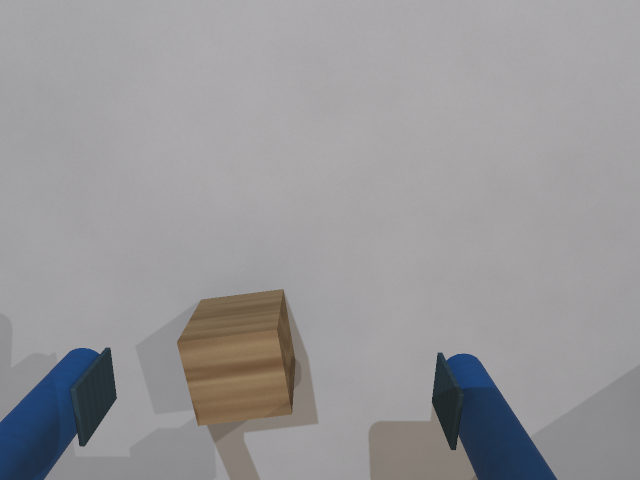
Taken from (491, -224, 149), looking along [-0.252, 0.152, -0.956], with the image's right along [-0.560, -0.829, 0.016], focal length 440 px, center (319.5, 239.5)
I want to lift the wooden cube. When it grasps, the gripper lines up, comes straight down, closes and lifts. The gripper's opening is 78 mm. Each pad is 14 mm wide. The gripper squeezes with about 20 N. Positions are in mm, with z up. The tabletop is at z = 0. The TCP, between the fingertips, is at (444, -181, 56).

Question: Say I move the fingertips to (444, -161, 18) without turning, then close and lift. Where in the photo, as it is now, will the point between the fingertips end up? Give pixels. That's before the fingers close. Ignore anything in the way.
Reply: (235, 337)

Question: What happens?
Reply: It's held firmly, and lifts cleanly.

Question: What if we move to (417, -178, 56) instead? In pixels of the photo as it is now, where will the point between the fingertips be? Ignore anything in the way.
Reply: (326, 453)

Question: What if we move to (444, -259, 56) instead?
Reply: (566, 199)

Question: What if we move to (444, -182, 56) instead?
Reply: (280, 372)
